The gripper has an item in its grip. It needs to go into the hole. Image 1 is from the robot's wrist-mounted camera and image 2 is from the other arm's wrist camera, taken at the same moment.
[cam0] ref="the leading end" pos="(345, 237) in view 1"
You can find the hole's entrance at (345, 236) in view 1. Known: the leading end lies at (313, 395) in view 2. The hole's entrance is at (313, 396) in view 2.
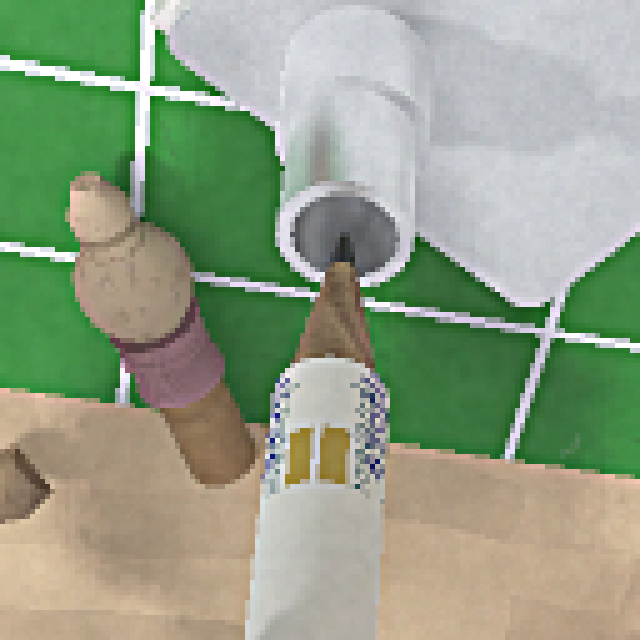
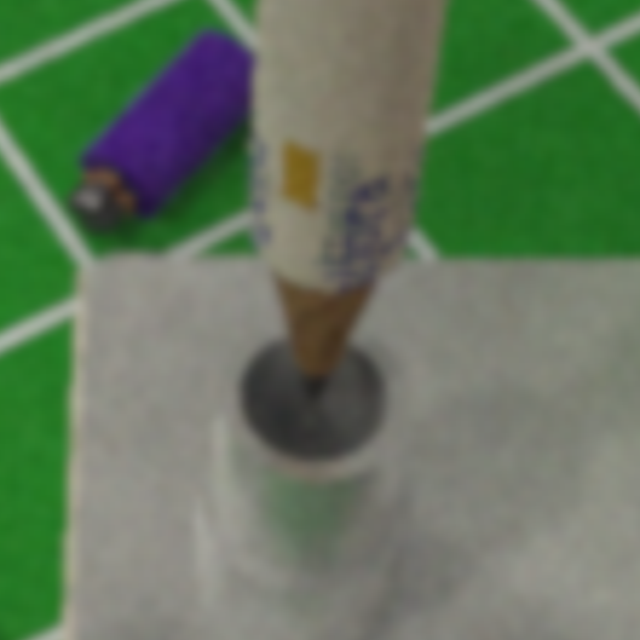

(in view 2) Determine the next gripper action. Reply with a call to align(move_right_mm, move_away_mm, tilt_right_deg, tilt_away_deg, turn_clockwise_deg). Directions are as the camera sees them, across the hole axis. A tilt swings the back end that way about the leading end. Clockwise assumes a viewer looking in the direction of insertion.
align(0.0, 0.0, 0, 0, 0)

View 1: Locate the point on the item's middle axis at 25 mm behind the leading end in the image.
(334, 364)

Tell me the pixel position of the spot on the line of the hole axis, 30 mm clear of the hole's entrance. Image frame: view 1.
(331, 391)

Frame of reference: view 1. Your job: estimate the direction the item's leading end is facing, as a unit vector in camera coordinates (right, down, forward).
[-0.02, -0.73, 0.69]

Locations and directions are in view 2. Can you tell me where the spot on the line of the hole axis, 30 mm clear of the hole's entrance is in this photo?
(329, 229)

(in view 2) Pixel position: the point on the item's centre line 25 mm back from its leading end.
(326, 259)

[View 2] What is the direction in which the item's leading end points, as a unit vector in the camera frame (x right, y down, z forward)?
[0.09, 0.60, 0.79]

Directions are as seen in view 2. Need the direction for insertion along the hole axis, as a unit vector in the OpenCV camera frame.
[0.09, 0.60, 0.79]

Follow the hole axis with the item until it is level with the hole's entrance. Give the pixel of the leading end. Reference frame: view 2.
(313, 396)

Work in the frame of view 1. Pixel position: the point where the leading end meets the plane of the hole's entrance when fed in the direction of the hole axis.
(345, 236)
